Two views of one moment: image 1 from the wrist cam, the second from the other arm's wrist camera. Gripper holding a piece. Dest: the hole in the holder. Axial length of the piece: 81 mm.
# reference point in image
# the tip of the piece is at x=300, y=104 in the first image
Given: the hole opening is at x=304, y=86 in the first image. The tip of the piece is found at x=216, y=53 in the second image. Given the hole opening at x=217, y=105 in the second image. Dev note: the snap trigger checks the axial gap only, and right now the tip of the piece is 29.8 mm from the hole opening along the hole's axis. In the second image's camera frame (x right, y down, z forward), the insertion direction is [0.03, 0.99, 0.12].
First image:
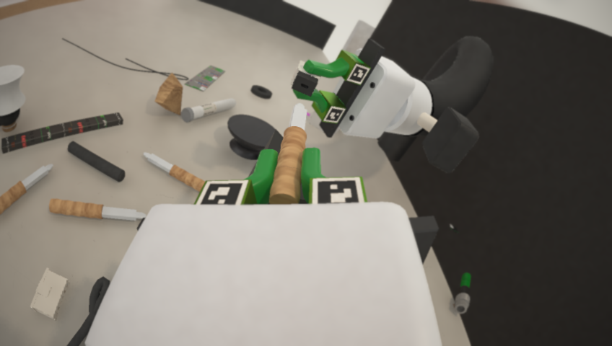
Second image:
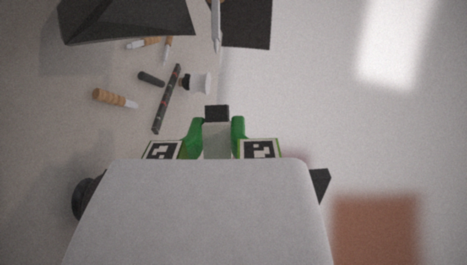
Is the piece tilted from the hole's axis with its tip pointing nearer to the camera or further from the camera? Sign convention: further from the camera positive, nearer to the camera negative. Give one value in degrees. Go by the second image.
0
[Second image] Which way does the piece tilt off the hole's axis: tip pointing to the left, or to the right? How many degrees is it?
0°
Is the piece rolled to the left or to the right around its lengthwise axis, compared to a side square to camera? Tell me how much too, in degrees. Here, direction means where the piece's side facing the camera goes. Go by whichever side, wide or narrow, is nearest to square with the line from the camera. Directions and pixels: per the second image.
Hard to tell from this view: somewhere between 26° left and 21° right. A closer look or another angle would help.
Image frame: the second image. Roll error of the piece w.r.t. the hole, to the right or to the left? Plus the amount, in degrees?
Hard to tell from this view: probably between 24° left and 5° right. I'd look again from closer, or from another side.
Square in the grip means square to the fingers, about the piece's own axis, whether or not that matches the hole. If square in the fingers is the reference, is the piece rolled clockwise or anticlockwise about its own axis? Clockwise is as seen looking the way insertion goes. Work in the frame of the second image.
clockwise
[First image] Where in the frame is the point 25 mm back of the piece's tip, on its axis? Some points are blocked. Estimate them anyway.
x=297, y=124
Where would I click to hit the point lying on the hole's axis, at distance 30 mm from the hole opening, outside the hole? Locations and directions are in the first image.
x=300, y=104
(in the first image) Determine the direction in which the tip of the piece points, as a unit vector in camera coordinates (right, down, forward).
[0.06, -0.65, 0.76]
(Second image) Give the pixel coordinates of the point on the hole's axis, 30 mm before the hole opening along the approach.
x=216, y=52
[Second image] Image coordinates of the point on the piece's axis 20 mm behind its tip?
x=215, y=21
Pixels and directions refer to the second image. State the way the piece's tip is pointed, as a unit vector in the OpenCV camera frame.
[0.03, 0.99, 0.12]
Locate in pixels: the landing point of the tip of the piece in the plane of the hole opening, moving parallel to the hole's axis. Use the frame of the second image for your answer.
x=217, y=105
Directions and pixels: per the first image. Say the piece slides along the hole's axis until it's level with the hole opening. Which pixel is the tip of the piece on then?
x=304, y=86
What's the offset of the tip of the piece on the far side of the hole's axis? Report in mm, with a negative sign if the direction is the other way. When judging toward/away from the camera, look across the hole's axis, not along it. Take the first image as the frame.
0
